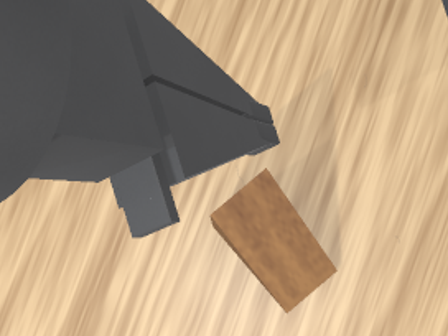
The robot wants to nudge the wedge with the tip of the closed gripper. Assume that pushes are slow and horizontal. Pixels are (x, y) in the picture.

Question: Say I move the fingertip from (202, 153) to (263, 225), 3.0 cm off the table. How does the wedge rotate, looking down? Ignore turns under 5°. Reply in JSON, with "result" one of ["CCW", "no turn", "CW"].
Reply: {"result": "no turn"}
